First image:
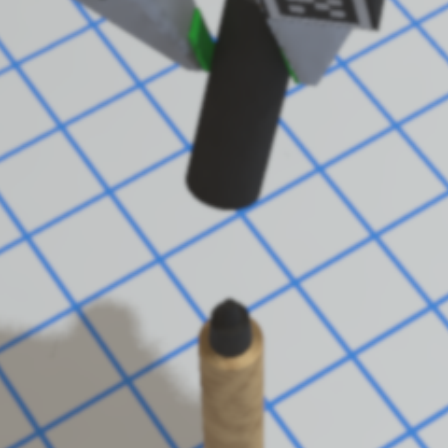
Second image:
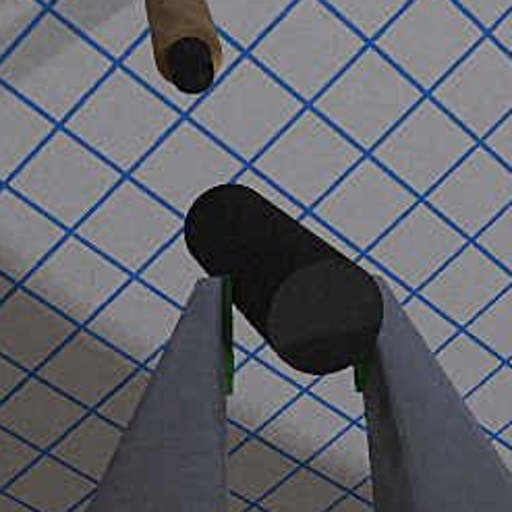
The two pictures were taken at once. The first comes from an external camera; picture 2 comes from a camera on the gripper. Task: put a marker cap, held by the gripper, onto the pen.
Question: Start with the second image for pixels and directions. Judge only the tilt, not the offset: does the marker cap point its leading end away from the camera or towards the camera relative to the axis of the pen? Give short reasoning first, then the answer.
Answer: Leading end at x=228, y=227
30 mm back along its center line: x=285, y=280
If it were straight, that would be at x=257, y=346
The difference has a component of 48.9 px towards the camera
At about 5.97 px/mm, that's 48.9 / 5.97 = 8.2 mm
Its tail end leans asin(8.2 / 30) = 16° that way, so its leading end points away from the camera
Final answer: Away

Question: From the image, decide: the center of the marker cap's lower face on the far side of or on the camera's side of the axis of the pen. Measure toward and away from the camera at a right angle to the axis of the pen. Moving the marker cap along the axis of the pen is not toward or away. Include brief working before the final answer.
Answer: The second image: leading end at x=228, y=227, pen at x=196, y=87
The first image: leading end at x=222, y=185, pen at x=229, y=303
Let g be the gap along the axis, d the offset away from the second image's camera, and s the offset to the right in the second image
s ≈ -0.4 mm
In the second image it looks 22.4 mm out along the axis: 0.43 g + 0.9 d = 22.4
In the first image it looks 21.5 mm out along the axis: 0.49 g - 0.87 d - 0.05 s = 21.5
Solving: g = 47.6 mm, d = 2.1 mm
Final answer: Far side

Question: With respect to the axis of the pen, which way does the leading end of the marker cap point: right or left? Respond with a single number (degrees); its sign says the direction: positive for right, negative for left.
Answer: -11

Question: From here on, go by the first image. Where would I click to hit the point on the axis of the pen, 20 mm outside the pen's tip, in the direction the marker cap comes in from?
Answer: x=227, y=252

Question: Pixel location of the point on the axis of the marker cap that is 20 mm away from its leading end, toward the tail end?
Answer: x=242, y=102

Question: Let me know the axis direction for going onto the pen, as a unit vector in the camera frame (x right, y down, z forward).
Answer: [0.01, 0.58, 0.81]

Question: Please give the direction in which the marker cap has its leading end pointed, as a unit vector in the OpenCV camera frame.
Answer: [-0.18, 0.77, 0.61]

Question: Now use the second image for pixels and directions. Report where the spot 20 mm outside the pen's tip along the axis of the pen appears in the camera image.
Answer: x=208, y=135

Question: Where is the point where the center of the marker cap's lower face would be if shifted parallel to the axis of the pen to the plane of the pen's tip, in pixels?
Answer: x=196, y=98

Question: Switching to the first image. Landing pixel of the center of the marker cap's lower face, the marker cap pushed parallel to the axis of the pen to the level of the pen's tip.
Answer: x=227, y=313
